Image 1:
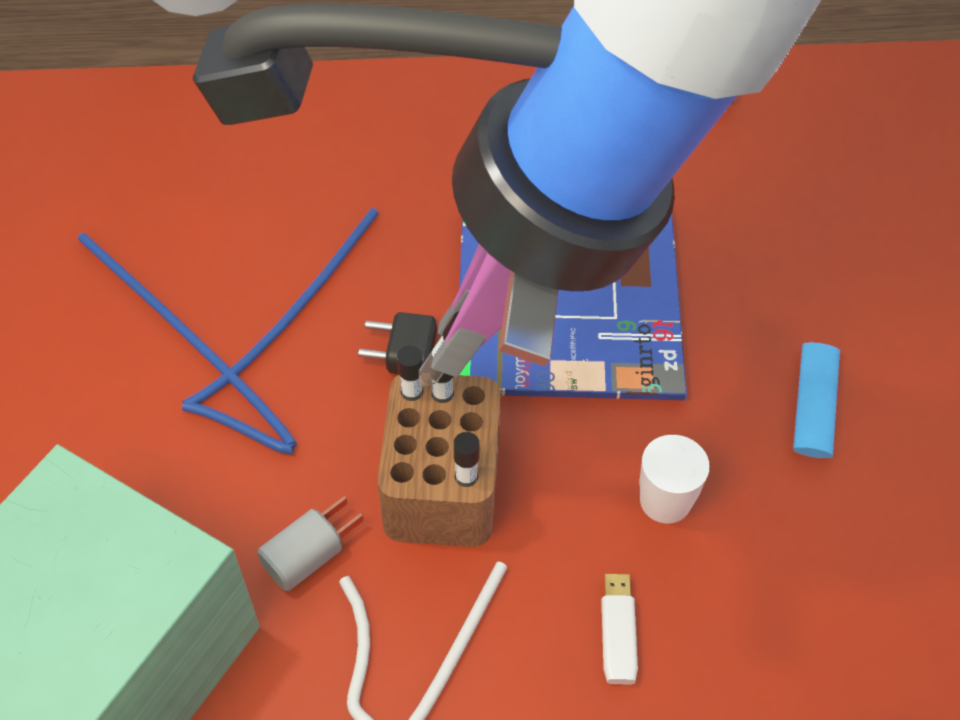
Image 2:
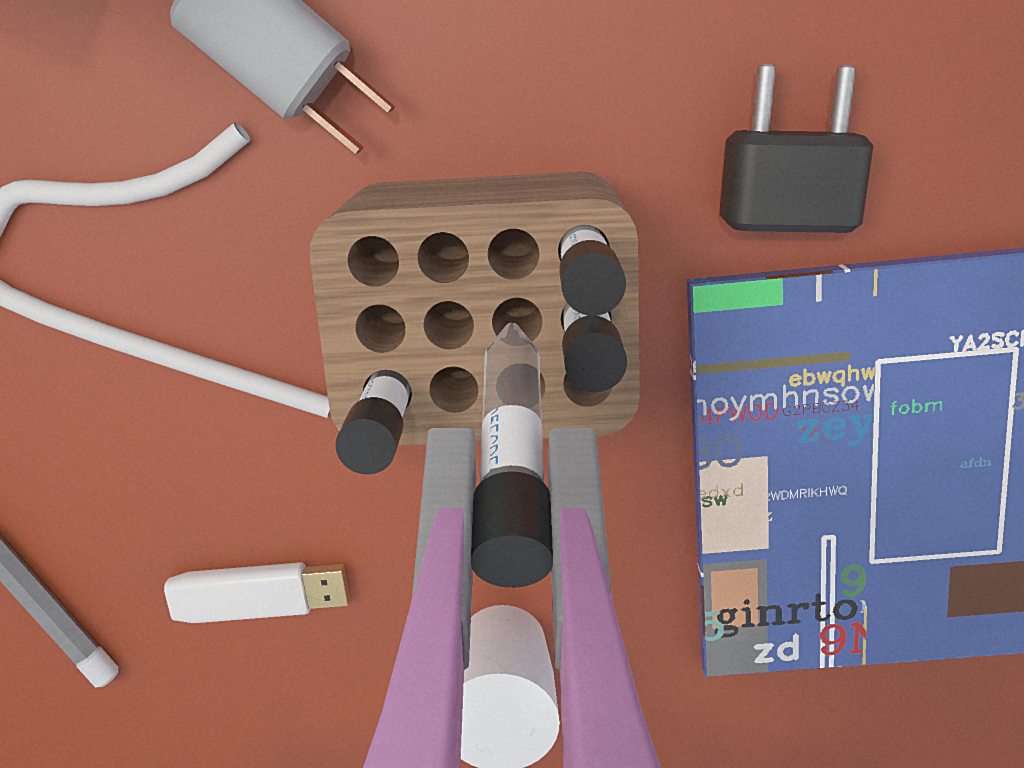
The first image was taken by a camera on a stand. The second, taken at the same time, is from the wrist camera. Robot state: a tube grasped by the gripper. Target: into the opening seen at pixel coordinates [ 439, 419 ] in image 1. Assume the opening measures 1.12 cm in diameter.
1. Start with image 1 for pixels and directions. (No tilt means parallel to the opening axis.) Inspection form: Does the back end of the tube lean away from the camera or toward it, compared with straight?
The back end leans 3° toward the camera.

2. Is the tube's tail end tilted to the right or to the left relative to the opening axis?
right

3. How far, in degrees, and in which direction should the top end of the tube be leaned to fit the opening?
21° to the left

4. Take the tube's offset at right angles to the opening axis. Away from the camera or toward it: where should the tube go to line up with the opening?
Toward it

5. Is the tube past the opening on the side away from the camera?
Yes

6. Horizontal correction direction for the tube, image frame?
right
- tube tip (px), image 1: [422, 384]
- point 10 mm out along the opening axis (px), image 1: [439, 408]
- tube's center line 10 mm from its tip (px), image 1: [429, 373]
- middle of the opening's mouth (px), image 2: [517, 322]
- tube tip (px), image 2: [511, 328]
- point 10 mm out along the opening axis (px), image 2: [516, 335]
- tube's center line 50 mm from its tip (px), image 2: [511, 534]
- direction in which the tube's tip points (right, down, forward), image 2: [0.00, -0.66, 0.75]
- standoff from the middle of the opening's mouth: 30.6 mm
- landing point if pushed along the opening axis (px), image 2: [513, 288]
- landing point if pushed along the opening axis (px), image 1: [424, 419]

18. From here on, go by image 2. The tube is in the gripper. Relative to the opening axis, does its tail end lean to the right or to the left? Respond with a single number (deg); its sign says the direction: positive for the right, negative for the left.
1

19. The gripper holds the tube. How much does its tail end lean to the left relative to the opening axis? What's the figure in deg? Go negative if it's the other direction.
-1
